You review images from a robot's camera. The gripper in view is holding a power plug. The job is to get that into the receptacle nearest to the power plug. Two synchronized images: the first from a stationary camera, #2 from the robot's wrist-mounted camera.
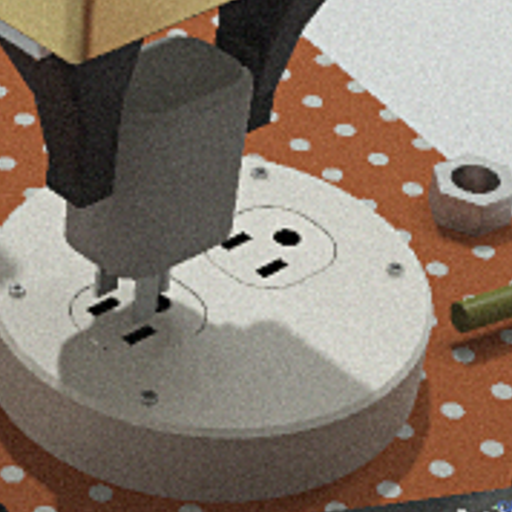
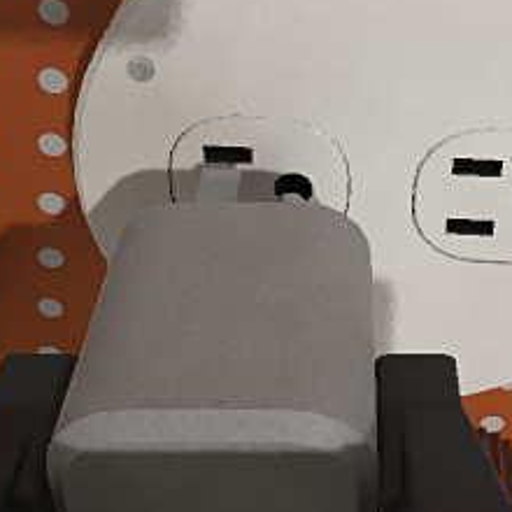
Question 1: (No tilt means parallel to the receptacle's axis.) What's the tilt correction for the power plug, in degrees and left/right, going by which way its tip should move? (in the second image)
2° right
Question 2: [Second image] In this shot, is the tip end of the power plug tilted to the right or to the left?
It's tilted to the left.
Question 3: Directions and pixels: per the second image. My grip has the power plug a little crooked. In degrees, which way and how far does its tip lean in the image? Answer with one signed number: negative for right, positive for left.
2°
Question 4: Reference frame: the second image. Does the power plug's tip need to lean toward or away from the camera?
It needs to lean toward the camera.
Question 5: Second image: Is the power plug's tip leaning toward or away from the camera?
It's leaning away from the camera.
